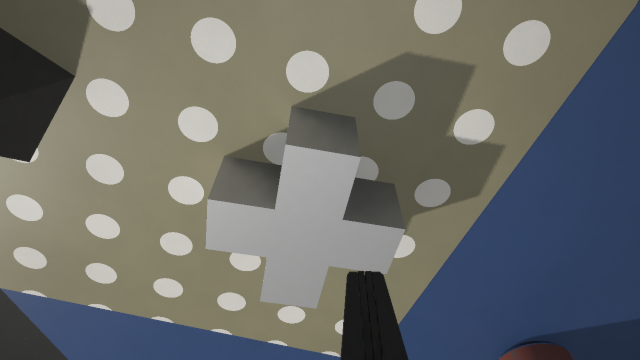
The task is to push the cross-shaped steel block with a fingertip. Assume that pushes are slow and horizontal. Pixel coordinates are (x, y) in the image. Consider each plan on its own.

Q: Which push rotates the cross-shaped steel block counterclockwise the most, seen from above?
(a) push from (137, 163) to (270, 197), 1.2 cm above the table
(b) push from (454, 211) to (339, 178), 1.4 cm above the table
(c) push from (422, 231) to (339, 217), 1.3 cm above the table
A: (b)

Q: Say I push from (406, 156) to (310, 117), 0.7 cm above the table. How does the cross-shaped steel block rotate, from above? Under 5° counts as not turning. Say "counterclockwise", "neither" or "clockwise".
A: counterclockwise

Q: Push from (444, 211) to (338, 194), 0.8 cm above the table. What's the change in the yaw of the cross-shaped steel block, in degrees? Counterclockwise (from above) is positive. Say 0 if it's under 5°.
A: 12

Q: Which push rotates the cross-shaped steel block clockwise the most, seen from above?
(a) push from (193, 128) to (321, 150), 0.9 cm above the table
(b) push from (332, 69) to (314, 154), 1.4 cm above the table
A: (a)

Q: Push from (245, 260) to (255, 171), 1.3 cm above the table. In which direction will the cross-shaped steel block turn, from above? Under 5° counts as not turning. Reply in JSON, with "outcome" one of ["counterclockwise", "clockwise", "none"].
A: {"outcome": "clockwise"}

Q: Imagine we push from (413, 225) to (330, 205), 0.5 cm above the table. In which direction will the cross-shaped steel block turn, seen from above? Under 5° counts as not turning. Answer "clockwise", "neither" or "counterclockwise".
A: neither
